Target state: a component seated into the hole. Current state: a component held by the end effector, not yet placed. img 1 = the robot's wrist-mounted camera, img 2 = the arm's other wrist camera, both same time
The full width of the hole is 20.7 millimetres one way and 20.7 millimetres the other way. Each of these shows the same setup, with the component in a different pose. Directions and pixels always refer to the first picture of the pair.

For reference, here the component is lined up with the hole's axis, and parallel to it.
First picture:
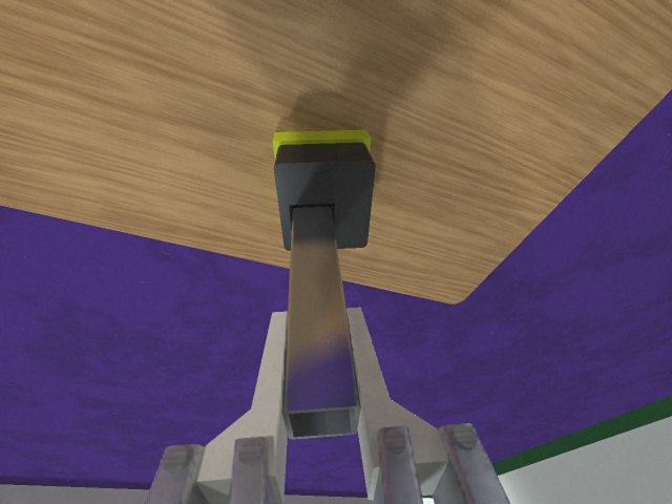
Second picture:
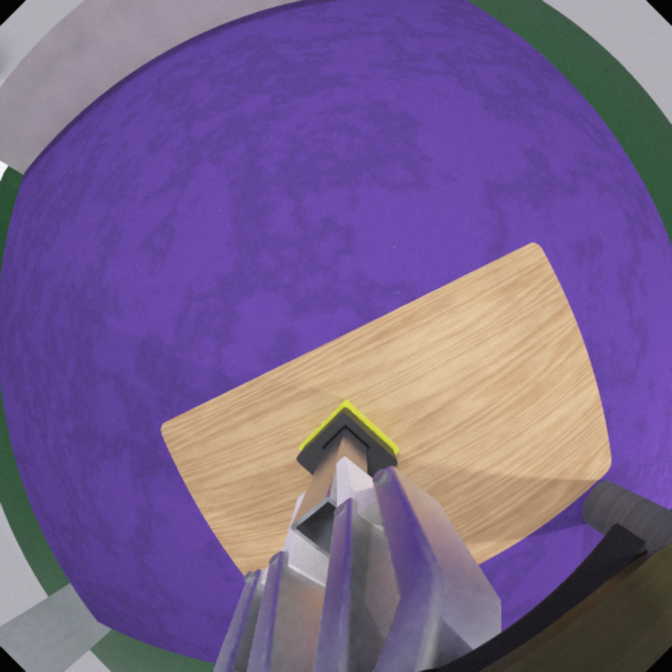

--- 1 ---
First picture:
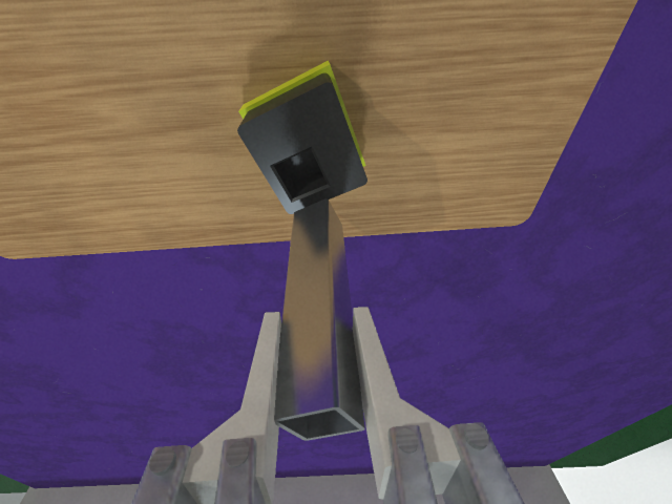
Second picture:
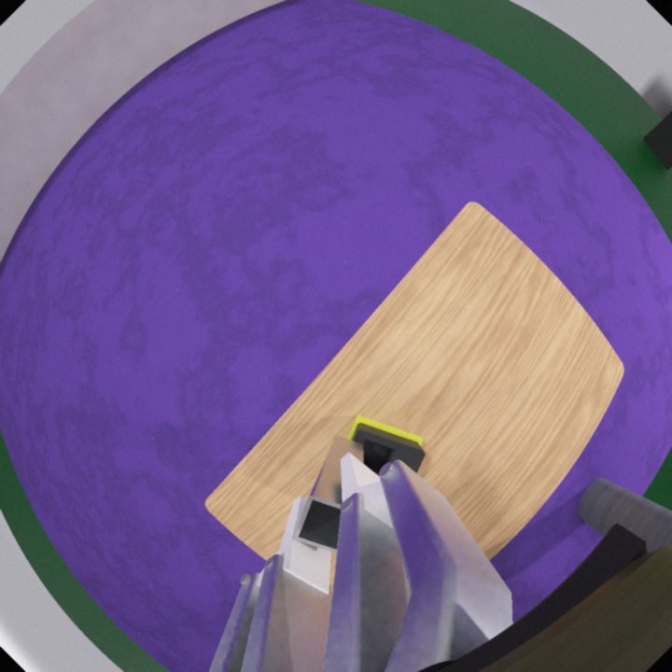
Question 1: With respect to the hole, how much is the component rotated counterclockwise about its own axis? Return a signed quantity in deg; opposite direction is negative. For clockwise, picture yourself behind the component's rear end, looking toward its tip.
2
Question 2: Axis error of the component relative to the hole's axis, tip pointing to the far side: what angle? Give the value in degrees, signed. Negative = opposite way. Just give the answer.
-2
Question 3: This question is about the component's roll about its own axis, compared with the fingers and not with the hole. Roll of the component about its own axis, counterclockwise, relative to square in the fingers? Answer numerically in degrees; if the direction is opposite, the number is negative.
25
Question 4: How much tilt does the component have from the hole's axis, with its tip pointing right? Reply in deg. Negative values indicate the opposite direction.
2
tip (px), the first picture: [318, 219]
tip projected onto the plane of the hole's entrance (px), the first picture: [317, 208]

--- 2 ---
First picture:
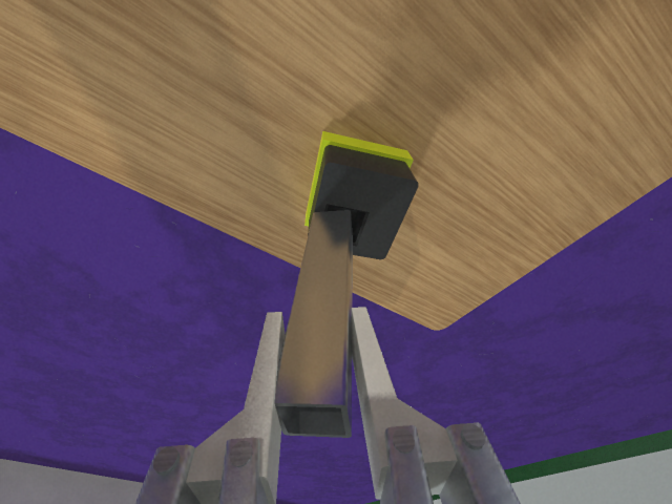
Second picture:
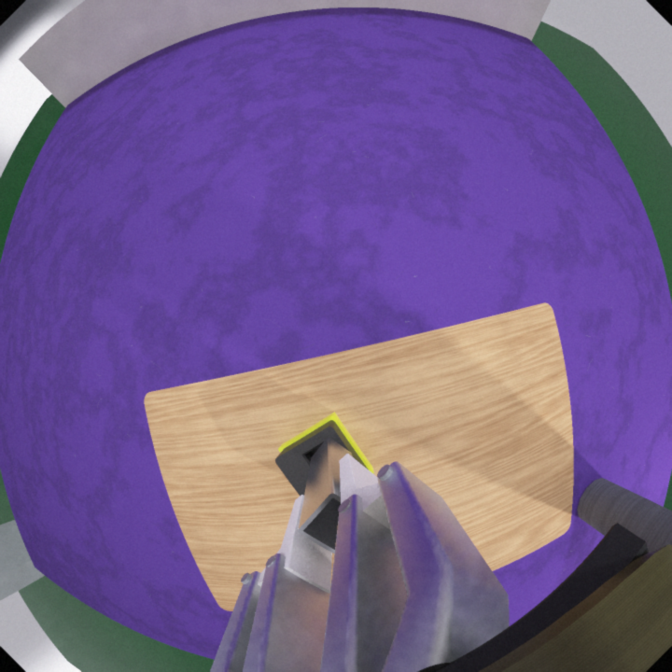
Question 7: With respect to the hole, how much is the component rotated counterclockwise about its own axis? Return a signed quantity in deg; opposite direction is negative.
19
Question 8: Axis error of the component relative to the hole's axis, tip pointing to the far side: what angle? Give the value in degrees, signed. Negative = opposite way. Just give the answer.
2
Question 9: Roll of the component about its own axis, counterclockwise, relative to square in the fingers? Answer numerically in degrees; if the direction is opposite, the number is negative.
6
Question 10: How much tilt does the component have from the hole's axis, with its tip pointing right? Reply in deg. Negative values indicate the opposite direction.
5
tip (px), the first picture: [333, 227]
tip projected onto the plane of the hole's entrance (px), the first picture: [333, 225]

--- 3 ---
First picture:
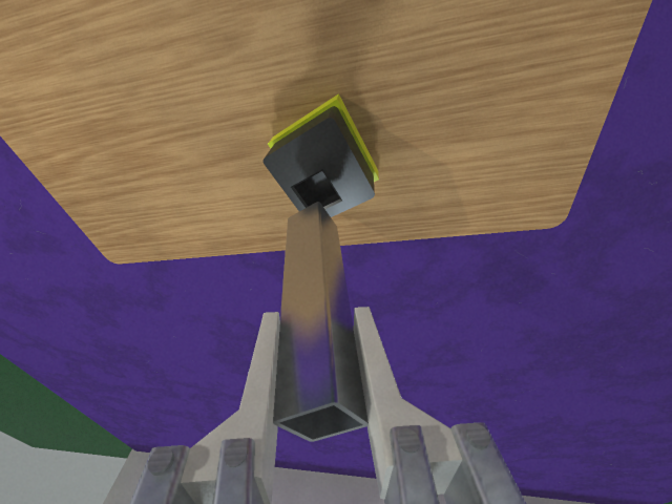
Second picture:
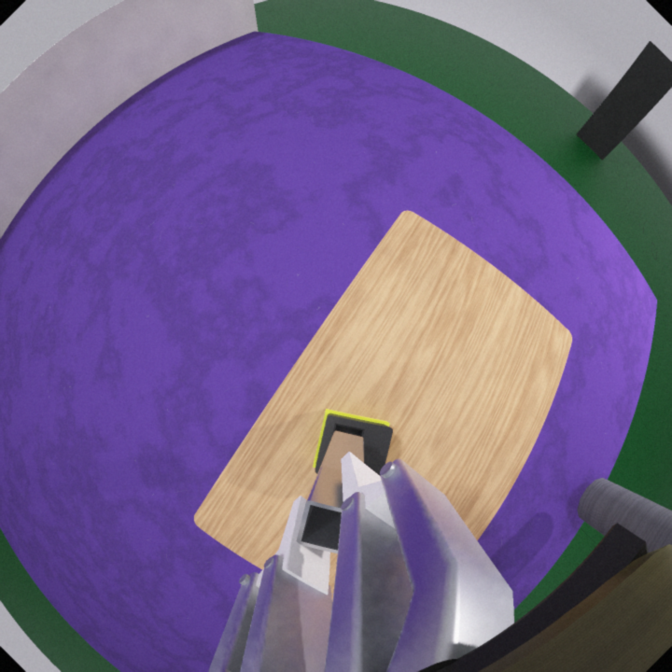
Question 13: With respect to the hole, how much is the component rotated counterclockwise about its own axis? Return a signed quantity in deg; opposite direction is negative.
-1
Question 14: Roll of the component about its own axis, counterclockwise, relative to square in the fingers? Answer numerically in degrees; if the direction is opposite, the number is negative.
30
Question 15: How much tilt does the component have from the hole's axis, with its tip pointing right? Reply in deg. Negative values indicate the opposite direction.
-9
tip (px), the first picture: [312, 223]
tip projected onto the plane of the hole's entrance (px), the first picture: [319, 197]

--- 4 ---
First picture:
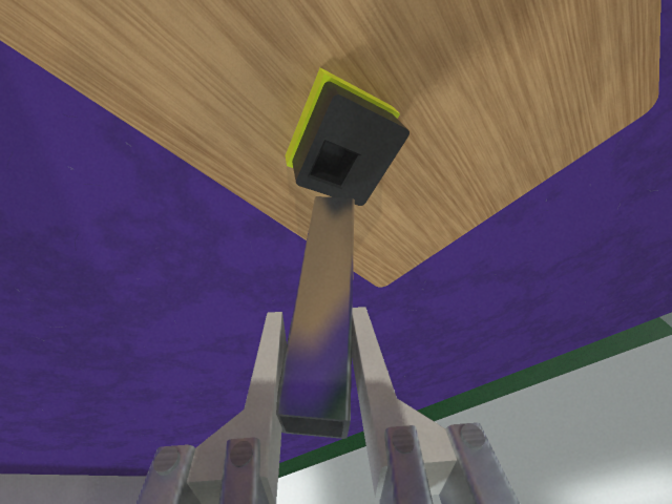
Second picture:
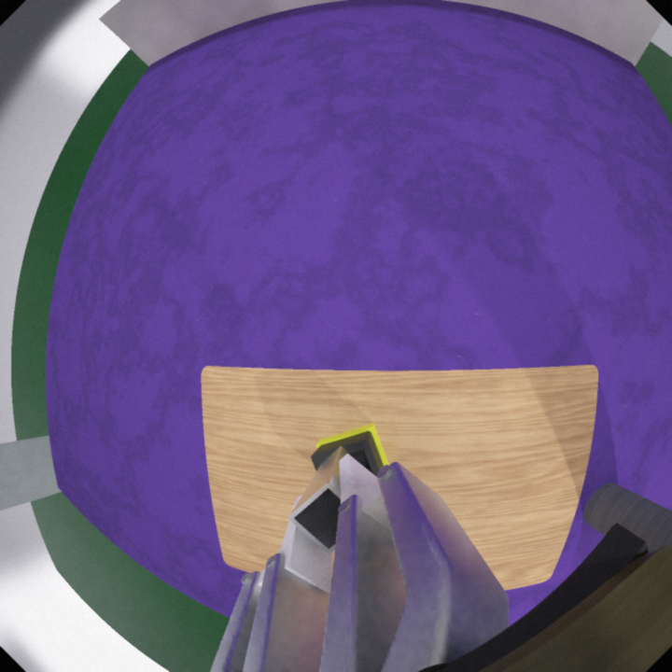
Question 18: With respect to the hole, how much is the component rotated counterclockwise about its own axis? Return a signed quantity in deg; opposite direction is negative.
26
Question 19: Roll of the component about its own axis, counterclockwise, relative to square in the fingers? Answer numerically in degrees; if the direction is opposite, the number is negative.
0
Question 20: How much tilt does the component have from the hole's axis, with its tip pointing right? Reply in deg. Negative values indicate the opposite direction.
14
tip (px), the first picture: [334, 213]
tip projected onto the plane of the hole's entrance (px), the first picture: [324, 185]

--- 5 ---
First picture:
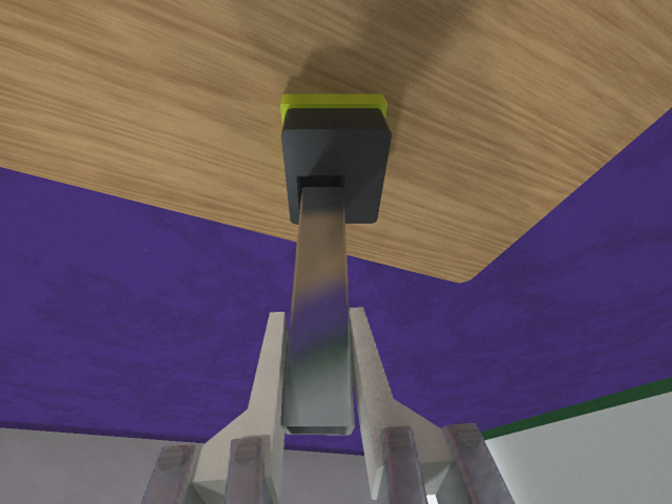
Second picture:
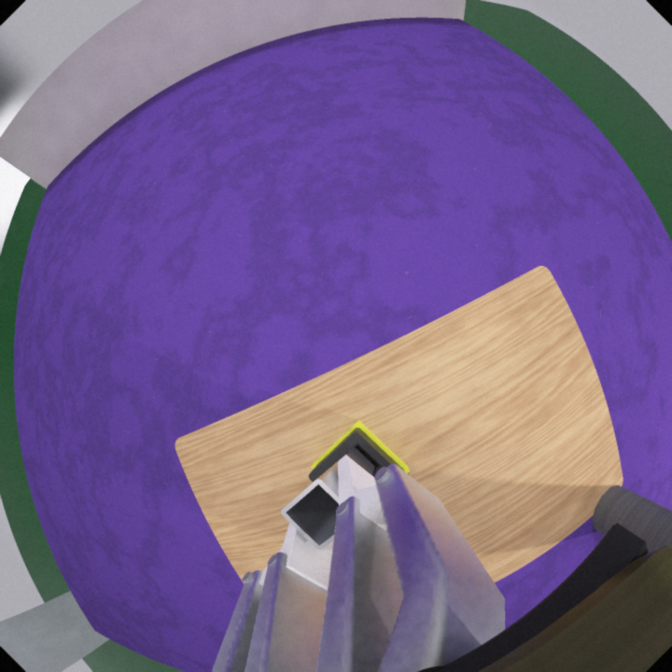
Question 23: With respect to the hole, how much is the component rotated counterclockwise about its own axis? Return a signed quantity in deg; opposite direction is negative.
1
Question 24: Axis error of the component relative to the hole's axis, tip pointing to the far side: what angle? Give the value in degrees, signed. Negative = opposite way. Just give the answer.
-6
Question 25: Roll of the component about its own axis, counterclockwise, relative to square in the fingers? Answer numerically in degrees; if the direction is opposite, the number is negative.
0
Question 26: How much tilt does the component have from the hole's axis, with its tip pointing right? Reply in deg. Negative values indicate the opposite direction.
2
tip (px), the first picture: [323, 202]
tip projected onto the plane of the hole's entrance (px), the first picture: [322, 198]
